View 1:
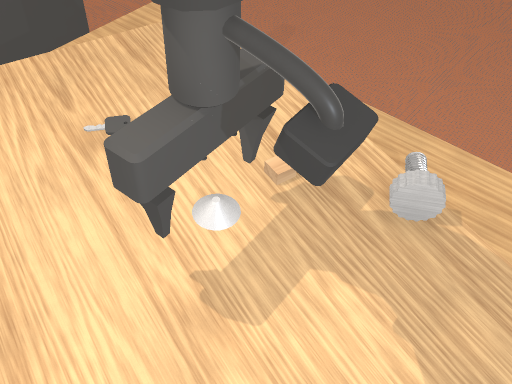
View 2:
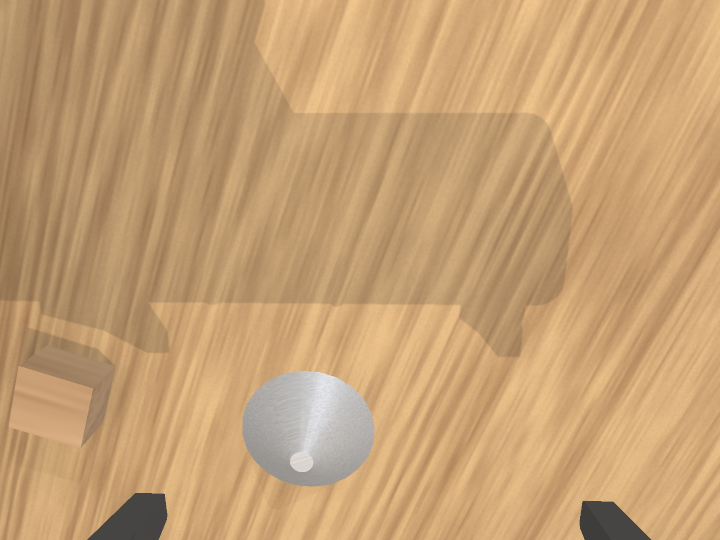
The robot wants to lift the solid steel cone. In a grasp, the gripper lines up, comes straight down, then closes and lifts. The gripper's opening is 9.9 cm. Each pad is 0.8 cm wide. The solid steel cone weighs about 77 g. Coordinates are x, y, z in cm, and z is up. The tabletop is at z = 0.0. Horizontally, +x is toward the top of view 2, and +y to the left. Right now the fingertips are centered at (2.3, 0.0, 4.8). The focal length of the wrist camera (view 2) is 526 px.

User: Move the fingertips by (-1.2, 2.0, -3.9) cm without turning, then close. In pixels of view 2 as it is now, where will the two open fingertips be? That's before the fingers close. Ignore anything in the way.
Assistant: (153, 447) and (464, 452)

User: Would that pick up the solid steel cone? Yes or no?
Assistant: No
